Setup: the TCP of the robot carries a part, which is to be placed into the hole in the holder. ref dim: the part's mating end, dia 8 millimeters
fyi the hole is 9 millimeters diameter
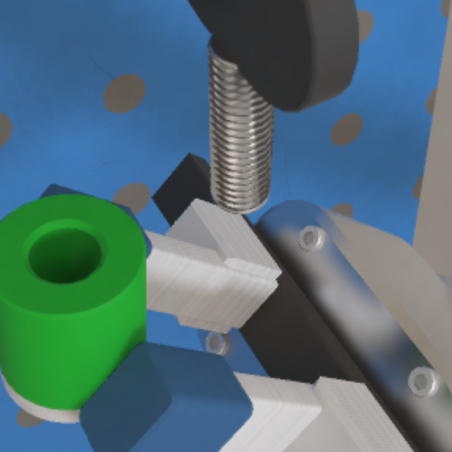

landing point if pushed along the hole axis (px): (239, 203)
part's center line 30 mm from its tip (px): (243, 21)
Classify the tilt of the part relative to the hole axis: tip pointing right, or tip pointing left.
right
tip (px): (240, 191)
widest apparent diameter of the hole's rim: 73 px
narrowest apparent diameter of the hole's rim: 55 px
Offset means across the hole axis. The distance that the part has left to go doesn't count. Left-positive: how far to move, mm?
22.2 mm
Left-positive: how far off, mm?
-22.2 mm
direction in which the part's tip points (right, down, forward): [0.00, 0.66, 0.75]
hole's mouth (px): (64, 250)
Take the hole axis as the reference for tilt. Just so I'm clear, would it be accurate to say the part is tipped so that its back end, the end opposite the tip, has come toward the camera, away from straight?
Yes
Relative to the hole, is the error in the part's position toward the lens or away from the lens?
Away from the lens
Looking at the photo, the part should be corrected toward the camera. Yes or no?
Yes
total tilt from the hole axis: 7°
